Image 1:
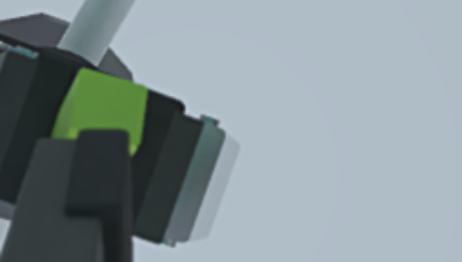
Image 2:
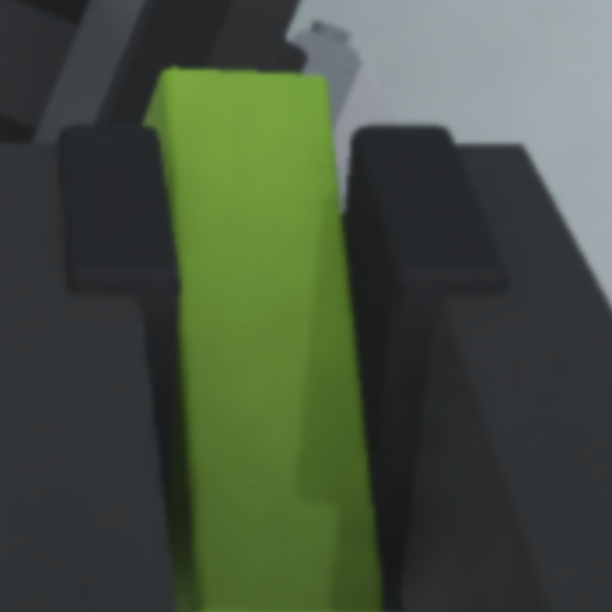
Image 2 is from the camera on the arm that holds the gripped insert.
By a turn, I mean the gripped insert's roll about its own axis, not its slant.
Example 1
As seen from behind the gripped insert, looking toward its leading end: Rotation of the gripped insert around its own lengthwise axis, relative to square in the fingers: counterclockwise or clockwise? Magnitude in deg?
6 degrees clockwise
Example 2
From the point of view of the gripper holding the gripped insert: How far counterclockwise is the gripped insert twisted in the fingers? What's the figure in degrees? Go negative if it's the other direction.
-6
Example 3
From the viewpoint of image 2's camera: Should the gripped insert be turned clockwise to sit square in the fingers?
No
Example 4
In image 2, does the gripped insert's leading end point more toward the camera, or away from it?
Away
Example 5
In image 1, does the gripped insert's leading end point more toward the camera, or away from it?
Toward
